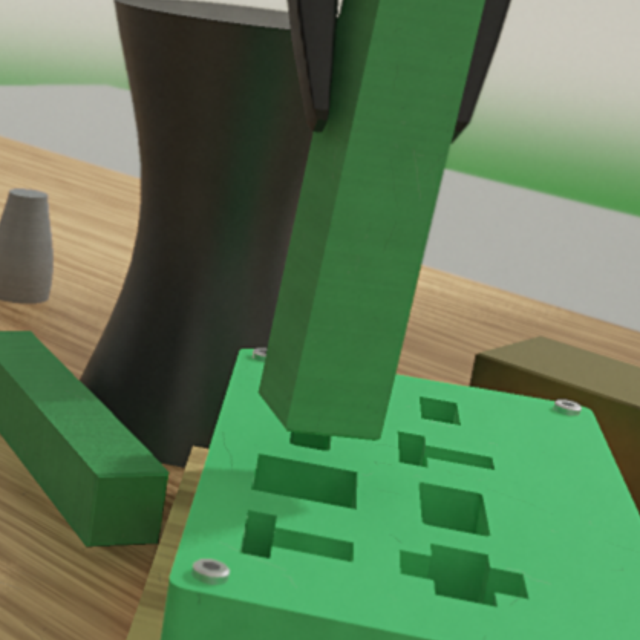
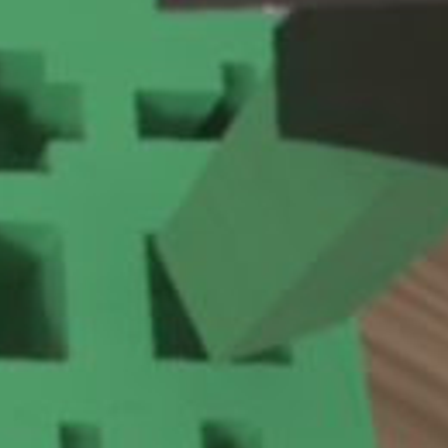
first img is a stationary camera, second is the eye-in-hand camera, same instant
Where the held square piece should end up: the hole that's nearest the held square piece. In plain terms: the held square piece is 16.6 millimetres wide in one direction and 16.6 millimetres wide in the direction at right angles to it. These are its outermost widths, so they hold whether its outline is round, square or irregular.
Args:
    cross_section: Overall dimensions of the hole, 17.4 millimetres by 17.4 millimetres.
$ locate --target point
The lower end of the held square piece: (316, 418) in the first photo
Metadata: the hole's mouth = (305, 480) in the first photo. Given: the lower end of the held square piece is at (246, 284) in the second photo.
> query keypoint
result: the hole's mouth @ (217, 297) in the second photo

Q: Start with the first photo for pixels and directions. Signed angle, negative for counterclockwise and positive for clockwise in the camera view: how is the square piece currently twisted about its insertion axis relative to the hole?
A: -20°
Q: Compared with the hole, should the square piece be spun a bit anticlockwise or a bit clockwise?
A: clockwise
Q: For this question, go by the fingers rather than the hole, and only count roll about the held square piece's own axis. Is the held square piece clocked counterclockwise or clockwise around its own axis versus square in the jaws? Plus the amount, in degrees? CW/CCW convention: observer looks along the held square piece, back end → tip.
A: counterclockwise, 14°
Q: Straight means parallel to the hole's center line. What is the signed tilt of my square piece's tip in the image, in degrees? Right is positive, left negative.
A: -3°
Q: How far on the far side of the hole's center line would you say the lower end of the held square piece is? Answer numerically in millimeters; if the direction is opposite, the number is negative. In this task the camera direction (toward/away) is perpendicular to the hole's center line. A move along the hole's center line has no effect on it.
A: 2.1
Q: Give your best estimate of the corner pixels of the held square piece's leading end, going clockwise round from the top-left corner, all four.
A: (261, 397), (344, 406), (374, 440), (287, 431)
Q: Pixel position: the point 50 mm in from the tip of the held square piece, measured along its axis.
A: (381, 132)
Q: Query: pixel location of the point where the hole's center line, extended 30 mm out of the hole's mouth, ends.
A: (334, 313)
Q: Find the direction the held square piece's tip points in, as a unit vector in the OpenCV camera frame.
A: [-0.16, 0.96, 0.25]
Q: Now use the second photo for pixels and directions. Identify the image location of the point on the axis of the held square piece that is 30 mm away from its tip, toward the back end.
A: (331, 185)
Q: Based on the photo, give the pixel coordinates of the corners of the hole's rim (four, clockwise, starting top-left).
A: (143, 231), (278, 236), (294, 365), (154, 359)
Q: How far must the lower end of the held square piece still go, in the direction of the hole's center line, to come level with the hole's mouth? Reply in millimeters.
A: 10.6 mm
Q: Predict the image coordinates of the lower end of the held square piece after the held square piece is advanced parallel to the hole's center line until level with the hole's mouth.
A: (217, 312)
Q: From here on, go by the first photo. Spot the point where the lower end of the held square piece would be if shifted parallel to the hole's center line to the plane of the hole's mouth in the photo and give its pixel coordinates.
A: (307, 476)
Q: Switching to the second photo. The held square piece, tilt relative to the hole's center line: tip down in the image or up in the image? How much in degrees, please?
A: 0°
